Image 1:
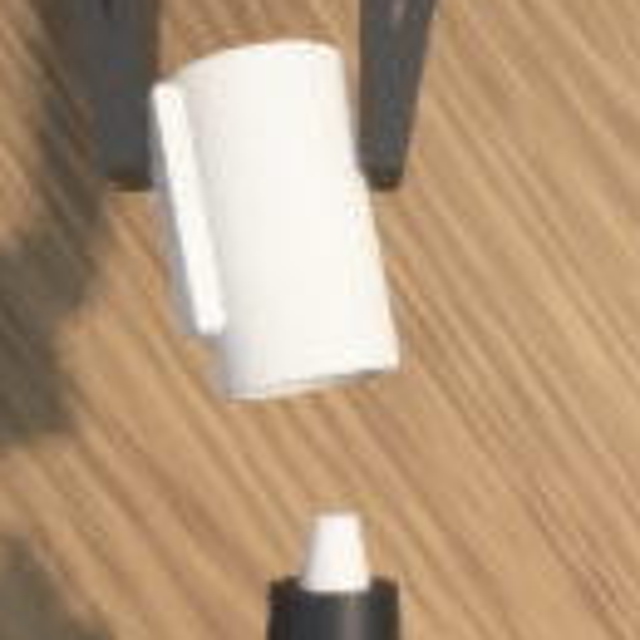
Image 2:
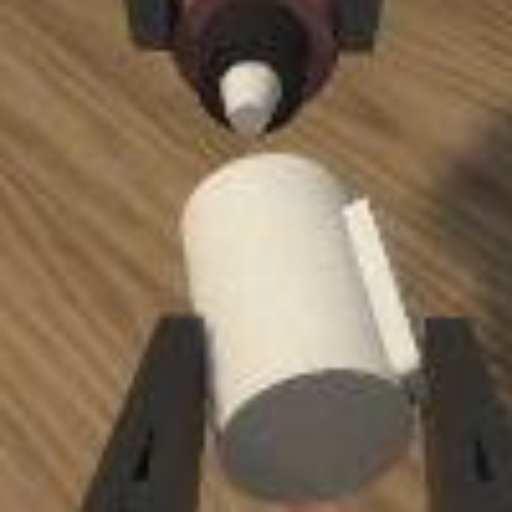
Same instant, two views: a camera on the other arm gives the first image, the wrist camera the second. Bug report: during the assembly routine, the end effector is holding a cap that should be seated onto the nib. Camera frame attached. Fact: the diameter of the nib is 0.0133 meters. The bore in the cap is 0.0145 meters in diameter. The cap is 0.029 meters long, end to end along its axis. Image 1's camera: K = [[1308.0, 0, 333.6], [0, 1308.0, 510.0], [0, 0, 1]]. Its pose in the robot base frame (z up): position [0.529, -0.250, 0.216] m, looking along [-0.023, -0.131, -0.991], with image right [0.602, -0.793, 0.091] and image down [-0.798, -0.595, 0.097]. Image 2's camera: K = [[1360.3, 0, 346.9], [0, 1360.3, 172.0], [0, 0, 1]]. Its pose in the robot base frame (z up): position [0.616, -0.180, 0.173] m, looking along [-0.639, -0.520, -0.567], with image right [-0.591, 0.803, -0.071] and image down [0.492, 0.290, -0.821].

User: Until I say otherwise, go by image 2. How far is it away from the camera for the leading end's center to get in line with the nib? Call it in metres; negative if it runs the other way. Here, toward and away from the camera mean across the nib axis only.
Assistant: -0.005
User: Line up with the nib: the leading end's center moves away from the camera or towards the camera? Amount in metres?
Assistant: towards, 0.005 m
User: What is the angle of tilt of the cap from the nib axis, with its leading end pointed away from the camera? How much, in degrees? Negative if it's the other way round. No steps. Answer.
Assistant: -5
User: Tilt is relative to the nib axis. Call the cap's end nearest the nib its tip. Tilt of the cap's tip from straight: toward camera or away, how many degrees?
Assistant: Toward, 5°
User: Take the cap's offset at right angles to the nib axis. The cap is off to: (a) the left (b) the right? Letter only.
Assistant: b
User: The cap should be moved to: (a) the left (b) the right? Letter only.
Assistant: a
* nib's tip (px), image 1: (334, 514)
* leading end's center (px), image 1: (311, 385)
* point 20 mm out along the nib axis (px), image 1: (334, 294)
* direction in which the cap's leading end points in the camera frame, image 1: [0.18, 0.98, 0.03]
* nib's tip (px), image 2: (248, 119)
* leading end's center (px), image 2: (265, 219)
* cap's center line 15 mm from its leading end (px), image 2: (290, 322)
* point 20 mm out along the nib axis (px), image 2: (239, 227)
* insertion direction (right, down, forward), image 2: [-0.02, -0.54, 0.84]
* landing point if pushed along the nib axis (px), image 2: (269, 158)
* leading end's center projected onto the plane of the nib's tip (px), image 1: (311, 507)
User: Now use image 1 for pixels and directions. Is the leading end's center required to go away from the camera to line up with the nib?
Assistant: no
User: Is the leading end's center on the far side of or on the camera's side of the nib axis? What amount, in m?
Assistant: far side, 0.005 m
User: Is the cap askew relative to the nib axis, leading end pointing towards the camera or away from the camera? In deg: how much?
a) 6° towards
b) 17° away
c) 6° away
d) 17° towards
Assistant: a
